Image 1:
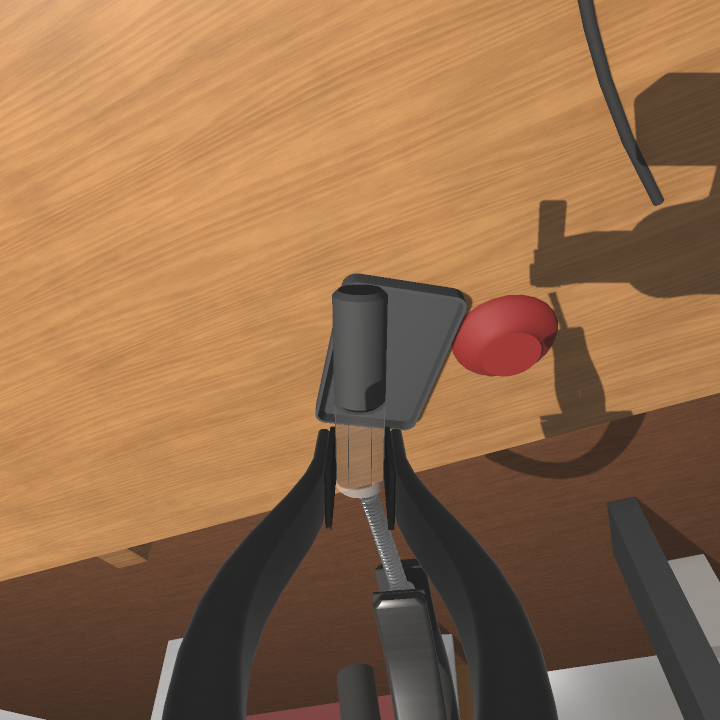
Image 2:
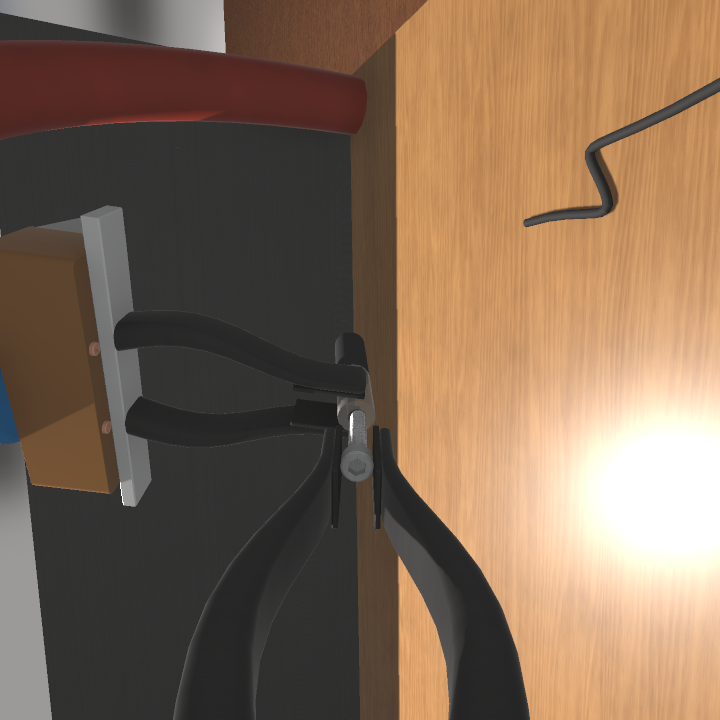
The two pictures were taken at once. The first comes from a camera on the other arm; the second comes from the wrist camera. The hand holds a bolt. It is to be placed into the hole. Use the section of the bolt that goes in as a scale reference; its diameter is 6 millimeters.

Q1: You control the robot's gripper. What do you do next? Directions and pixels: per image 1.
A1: Swing the bolt's rear end 17 degrees left and 6 degrees to the far side, pivoting on its leading end. Shift the bolt 2.7 mm left. Then guide it straight in.
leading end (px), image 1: (368, 494)
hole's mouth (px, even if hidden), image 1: (359, 483)
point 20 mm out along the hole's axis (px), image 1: (359, 535)
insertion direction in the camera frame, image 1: [0.00, -0.93, -0.38]
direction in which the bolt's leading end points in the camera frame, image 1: [-0.29, -0.92, -0.27]
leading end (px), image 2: (357, 417)
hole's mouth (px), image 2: (356, 416)
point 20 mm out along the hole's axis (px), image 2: (360, 451)
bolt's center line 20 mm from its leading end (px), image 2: (357, 437)
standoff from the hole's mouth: 4.2 mm
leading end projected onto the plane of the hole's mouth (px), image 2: (357, 410)
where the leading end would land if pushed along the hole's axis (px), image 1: (368, 483)

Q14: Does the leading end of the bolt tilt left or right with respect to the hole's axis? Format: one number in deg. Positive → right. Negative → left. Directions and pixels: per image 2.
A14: 2

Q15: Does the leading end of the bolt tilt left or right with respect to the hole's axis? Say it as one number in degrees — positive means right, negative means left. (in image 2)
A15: 2
